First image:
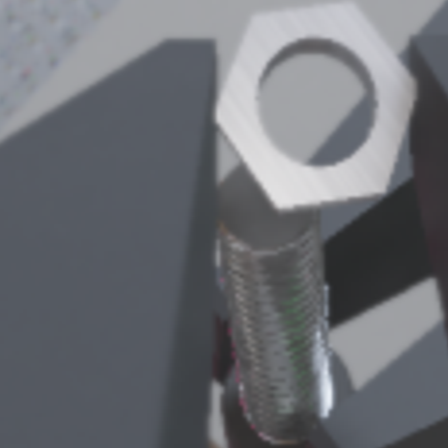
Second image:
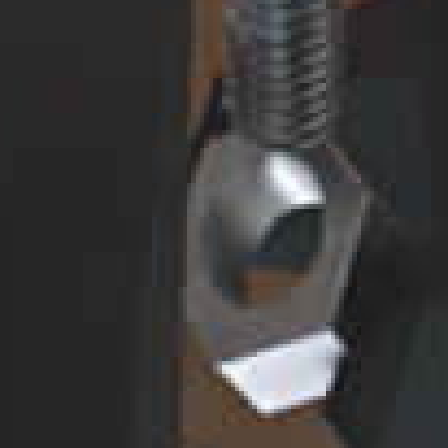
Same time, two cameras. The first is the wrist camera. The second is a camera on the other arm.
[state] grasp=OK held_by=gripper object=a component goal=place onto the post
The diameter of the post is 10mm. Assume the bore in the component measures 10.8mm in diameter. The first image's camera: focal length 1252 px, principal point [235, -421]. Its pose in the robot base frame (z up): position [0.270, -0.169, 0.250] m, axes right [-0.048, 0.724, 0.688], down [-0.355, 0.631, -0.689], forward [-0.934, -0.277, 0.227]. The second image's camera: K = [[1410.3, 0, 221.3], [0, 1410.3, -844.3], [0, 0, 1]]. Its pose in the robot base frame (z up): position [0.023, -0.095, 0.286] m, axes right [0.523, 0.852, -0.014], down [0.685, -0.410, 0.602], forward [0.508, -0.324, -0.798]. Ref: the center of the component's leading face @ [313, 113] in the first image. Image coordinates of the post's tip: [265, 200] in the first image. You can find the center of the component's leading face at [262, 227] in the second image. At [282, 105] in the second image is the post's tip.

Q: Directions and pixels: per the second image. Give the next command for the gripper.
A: Tilt the component's rear end 25.0° to the left and 17.1° toward the viewer, pivoting on its leading end. Move the component 0.15 cm to the right and 0.75 cm away from the viewer. Then slide it straight on.
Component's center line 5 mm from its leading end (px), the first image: [315, 106]
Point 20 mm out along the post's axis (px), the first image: [249, 53]
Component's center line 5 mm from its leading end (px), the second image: [288, 257]
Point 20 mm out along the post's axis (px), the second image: [280, 298]
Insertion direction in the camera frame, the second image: [0.00, -0.98, -0.20]
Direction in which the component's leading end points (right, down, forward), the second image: [-0.43, -0.80, -0.42]
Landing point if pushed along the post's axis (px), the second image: [263, 186]
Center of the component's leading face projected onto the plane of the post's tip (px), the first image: [315, 141]

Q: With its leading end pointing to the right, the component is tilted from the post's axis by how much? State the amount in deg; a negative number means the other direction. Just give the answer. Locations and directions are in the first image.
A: -1.7
